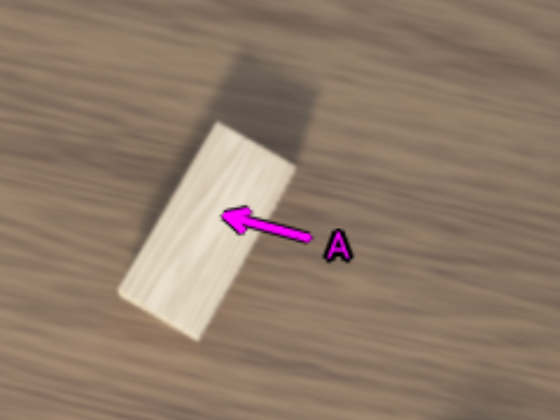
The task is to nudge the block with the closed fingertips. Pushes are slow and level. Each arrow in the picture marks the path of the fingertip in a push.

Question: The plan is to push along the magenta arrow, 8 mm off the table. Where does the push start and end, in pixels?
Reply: From (307, 237) to (226, 215)

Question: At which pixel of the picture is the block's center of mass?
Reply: (207, 231)

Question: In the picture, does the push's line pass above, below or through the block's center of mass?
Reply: Above it

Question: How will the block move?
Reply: It slides, and turns counterclockwise by about 35° (seen from above).
